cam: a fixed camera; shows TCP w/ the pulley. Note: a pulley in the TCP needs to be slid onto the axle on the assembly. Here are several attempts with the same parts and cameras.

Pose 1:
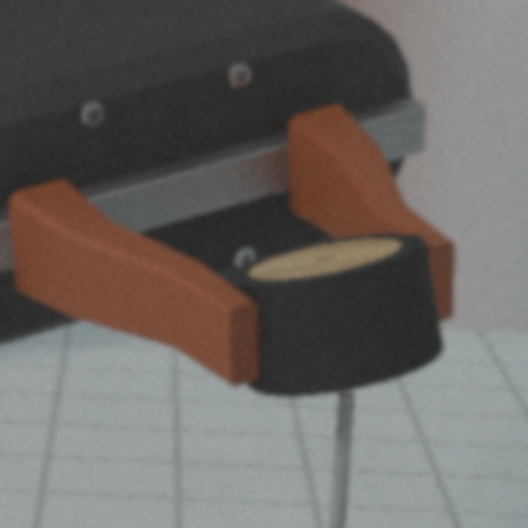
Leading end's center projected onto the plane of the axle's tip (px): (343, 392)

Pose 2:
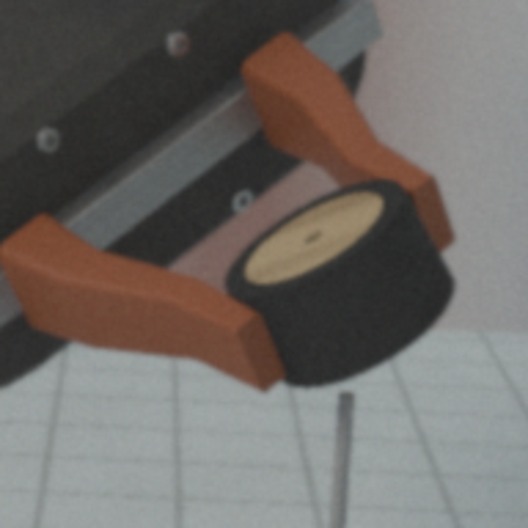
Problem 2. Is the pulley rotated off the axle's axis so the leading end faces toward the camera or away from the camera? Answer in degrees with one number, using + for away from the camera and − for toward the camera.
14
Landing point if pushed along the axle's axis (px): (362, 391)

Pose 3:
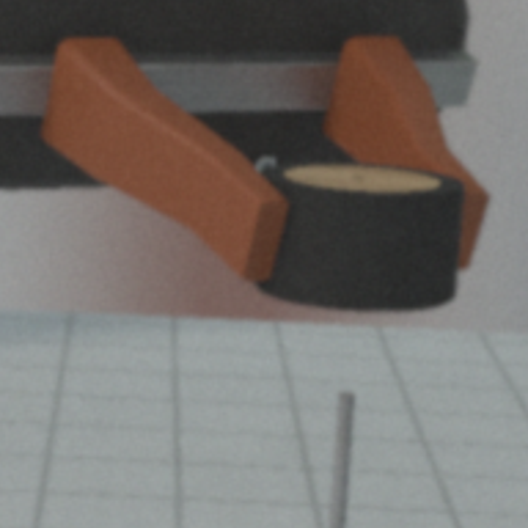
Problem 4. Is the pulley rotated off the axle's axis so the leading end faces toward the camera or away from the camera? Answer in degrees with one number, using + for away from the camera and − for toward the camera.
0
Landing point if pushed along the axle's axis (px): (346, 393)

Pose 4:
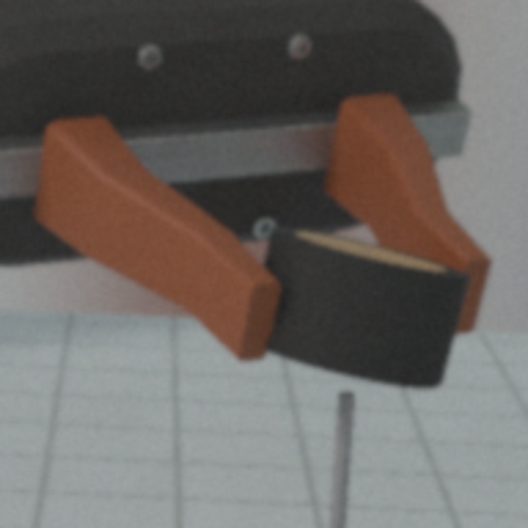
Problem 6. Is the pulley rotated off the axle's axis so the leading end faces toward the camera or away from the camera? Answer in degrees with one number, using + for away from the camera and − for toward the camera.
-6
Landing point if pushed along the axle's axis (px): (340, 396)

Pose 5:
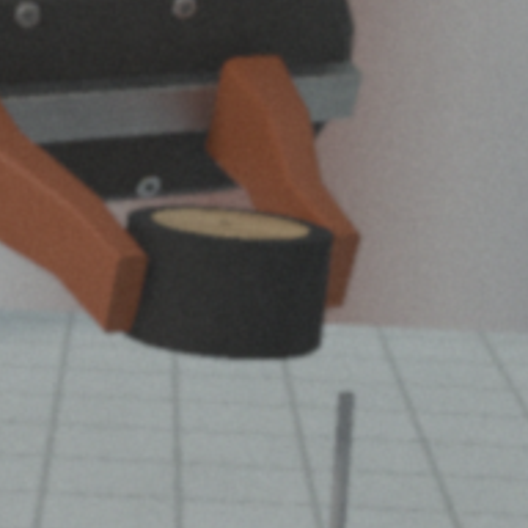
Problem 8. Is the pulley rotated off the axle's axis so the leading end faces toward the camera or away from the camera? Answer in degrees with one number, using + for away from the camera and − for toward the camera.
-1
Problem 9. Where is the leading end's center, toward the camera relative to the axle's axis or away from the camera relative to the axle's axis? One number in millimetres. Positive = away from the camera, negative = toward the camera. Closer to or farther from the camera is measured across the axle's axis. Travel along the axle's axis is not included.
-10.0
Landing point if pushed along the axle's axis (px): (215, 398)

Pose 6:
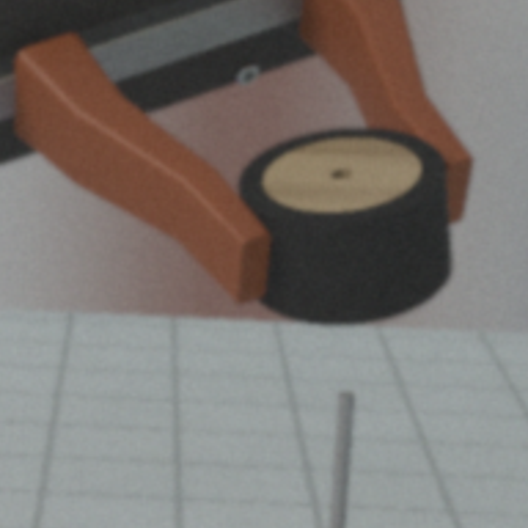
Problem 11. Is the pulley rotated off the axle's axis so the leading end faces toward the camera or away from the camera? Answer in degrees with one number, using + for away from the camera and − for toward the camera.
19
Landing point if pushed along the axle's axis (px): (342, 392)

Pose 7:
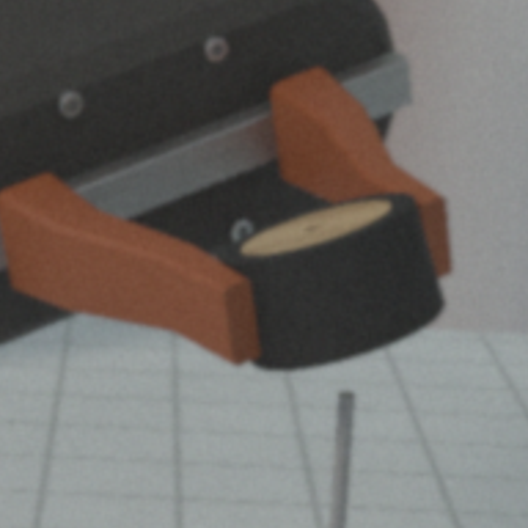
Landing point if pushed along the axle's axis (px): (343, 396)

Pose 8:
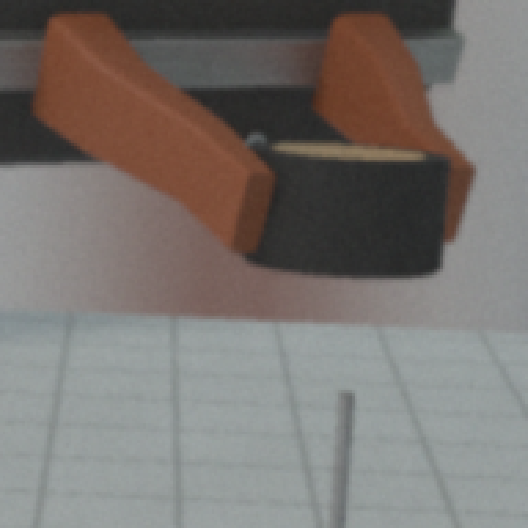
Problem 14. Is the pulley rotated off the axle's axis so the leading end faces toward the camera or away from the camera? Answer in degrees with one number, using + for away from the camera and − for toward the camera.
-3
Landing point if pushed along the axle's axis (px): (332, 386)
